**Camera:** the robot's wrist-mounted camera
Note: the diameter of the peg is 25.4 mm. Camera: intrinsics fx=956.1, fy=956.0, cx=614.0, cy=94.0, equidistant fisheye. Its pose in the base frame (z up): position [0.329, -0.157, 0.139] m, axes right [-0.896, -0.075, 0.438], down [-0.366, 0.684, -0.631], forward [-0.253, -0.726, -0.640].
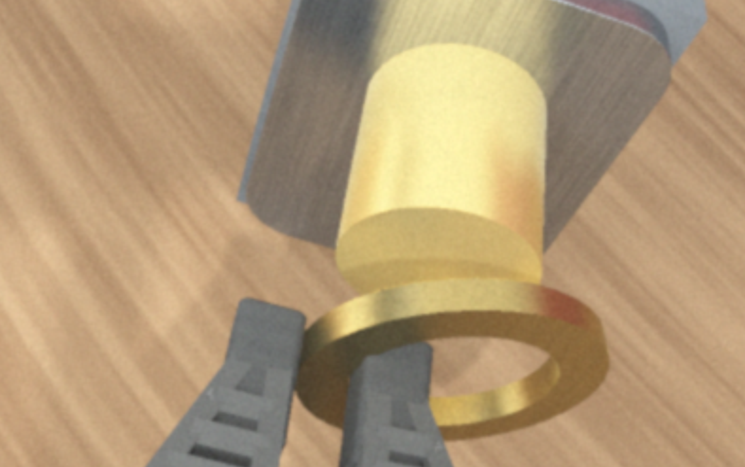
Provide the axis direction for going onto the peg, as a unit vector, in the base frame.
[0.11, -0.99, 0.00]
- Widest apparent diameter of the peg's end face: 207 px
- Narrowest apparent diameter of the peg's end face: 113 px
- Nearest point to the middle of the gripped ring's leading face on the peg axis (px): (432,327)
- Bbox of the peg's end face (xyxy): [336, 206, 541, 321]
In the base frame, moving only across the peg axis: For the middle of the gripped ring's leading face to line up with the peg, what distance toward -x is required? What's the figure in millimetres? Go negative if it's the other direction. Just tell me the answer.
-4
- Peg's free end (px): (438,269)
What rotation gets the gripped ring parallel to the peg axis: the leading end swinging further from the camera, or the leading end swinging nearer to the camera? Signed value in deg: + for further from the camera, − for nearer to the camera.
2
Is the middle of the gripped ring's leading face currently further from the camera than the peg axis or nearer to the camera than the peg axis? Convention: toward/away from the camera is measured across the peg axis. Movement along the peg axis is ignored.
Further
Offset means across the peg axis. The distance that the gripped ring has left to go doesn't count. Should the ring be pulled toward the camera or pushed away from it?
pulled
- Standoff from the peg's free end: 8 mm
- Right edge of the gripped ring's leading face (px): (601,345)
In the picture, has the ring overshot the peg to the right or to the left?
It has overshot to the right.
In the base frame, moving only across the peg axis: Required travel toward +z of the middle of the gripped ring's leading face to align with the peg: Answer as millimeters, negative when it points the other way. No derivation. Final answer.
6
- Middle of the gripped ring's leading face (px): (450,355)
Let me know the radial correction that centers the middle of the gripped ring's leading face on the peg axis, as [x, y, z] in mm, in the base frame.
[4.0, 0.4, 5.6]
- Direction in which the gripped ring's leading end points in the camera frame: [-0.18, -0.75, 0.64]
